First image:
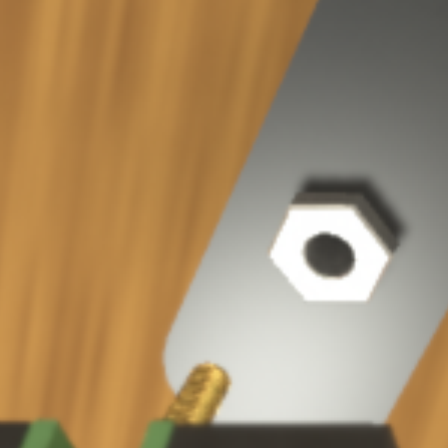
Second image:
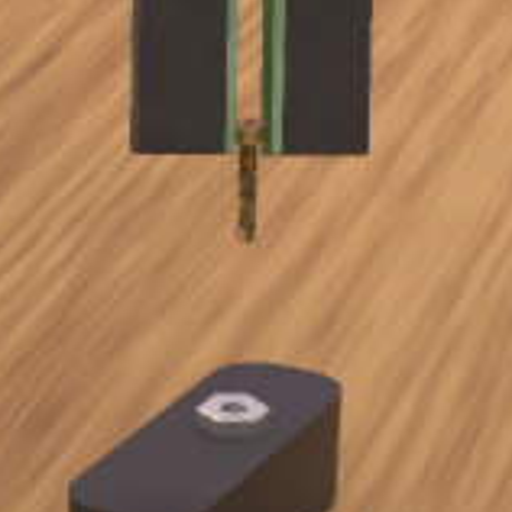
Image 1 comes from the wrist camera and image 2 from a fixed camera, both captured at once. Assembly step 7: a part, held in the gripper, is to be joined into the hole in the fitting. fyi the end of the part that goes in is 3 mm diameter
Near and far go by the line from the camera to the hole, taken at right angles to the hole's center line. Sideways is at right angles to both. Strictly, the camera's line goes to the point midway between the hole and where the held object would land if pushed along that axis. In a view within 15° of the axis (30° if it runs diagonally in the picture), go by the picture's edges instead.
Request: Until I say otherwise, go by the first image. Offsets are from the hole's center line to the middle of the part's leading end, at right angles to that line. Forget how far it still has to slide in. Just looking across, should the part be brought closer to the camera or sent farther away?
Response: farther away
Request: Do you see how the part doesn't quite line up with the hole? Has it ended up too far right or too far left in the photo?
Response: It's ended up too far left.
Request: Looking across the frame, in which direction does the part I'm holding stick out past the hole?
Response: To the left.
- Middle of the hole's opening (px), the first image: [328, 256]
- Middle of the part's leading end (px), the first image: [211, 378]
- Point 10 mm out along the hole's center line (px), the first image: [300, 309]
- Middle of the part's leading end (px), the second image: [246, 240]
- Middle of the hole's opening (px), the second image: [233, 406]
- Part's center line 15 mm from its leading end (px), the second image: [248, 147]
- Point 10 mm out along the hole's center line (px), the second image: [236, 348]
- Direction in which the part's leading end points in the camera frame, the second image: [0.01, 0.91, 0.41]
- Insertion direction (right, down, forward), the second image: [-0.02, 0.91, 0.41]
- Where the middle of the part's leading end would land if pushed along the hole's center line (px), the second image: [238, 420]
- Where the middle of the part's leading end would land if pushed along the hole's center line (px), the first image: [318, 202]
